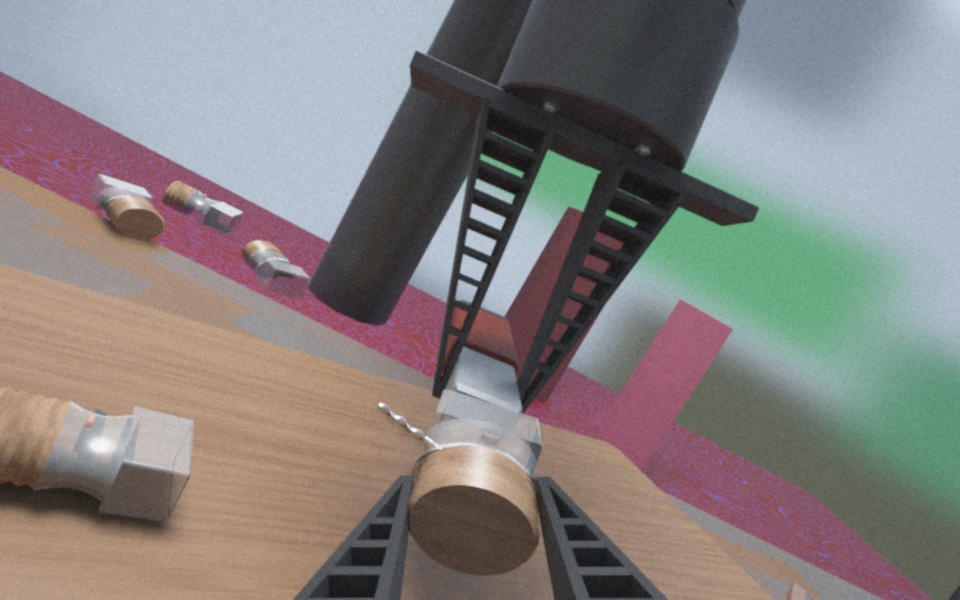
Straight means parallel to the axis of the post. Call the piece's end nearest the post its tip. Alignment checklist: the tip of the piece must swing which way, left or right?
left
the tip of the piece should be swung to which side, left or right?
left
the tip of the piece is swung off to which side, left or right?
right
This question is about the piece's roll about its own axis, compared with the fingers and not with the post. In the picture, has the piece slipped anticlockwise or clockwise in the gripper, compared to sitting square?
clockwise
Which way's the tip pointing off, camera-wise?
Away from the camera.
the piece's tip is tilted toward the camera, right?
no
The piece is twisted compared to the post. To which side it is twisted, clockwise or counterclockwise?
Counterclockwise
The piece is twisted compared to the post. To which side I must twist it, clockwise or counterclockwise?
Clockwise
